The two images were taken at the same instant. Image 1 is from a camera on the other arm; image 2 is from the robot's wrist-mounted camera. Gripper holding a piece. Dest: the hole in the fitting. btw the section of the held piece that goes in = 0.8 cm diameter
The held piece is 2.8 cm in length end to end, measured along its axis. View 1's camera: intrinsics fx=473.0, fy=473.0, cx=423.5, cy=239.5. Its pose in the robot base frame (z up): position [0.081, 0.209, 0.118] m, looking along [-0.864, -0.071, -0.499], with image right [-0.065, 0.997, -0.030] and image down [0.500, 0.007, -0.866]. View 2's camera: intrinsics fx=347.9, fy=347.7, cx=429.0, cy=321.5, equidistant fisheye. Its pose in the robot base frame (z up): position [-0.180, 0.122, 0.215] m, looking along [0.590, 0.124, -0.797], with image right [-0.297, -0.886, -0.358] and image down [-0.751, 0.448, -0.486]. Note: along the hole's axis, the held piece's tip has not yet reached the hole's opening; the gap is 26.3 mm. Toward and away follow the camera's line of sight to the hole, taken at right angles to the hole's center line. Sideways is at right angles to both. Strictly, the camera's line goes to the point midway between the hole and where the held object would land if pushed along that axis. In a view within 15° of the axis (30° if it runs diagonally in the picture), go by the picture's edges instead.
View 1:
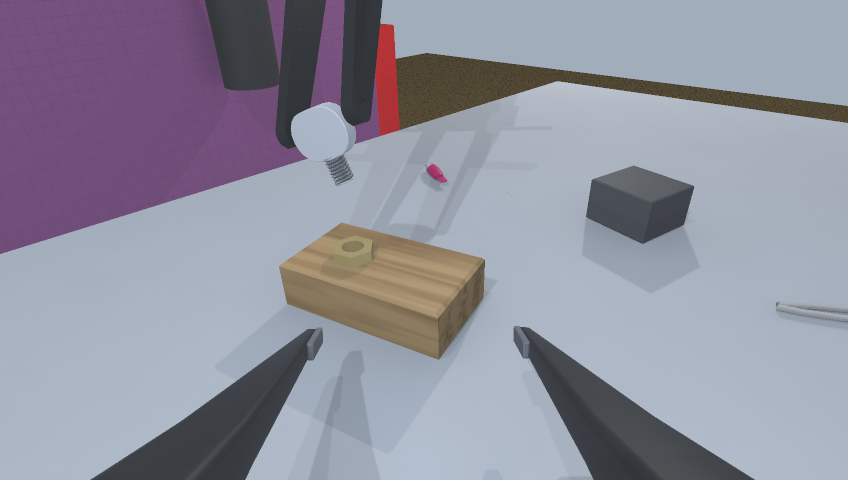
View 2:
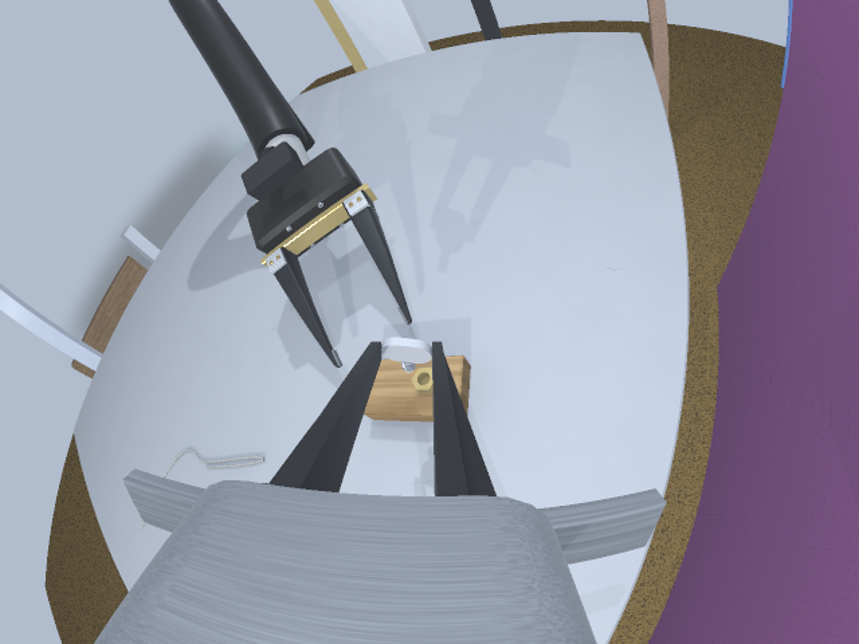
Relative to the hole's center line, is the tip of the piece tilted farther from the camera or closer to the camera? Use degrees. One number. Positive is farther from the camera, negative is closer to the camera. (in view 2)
+14
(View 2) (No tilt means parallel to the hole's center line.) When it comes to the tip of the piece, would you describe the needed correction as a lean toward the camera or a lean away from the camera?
Toward
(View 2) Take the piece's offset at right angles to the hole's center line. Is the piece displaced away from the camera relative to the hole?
No
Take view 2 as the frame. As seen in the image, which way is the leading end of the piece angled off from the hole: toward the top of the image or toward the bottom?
bottom
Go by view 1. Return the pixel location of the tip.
(345, 181)
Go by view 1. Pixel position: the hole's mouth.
(352, 246)
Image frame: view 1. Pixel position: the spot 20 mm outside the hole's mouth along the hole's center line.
(347, 200)
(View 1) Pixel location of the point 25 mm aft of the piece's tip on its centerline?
(315, 117)
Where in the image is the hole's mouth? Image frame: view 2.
(423, 378)
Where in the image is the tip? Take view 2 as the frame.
(408, 366)
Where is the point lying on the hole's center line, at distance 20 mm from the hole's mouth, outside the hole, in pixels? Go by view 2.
(410, 366)
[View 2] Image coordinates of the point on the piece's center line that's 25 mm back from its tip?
(406, 345)
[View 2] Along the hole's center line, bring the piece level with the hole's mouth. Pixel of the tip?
(425, 382)
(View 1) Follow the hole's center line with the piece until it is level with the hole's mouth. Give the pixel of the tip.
(352, 242)
